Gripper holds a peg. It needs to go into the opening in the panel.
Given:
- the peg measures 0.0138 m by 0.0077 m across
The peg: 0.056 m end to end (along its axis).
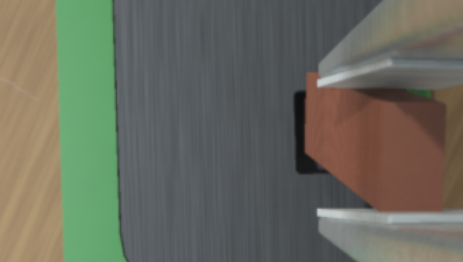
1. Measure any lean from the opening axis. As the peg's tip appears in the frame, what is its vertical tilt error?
Tip tilted up
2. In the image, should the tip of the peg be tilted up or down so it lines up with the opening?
down
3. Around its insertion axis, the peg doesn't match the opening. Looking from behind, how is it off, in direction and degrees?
Clockwise by 2°
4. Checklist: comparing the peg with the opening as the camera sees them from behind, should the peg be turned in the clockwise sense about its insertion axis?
No
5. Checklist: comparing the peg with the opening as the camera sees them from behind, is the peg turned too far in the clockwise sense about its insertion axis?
Yes
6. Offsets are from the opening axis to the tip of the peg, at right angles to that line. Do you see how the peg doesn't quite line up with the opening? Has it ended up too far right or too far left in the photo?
It's ended up too far left.
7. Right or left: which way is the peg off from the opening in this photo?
It's off to the left.
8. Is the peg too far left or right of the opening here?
left
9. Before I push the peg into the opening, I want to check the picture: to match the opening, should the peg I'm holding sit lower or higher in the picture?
lower
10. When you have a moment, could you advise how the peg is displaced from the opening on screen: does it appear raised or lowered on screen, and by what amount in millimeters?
Raised, 2.8 mm
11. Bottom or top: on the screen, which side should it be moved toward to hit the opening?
bottom
